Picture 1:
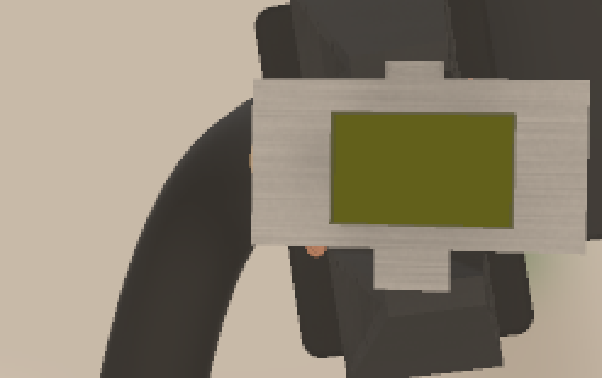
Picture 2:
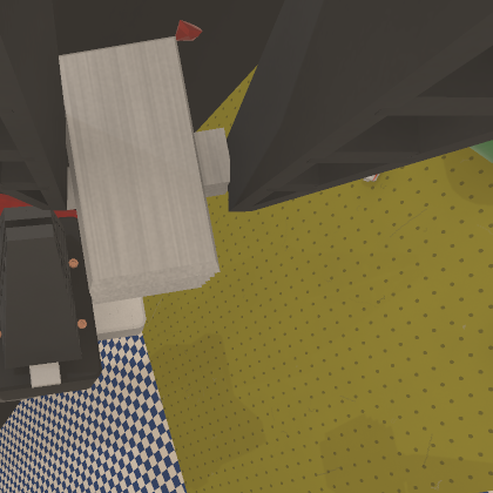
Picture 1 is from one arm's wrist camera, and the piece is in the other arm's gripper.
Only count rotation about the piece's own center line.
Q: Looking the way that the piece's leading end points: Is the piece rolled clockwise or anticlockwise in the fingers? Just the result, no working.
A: Anticlockwise
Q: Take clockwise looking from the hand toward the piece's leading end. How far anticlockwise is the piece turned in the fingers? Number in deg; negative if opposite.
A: 9
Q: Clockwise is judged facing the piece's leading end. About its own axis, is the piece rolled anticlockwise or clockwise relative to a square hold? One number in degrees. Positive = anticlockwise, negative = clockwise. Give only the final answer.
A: -9
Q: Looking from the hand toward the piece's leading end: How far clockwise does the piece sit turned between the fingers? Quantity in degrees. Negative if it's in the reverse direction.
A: -9
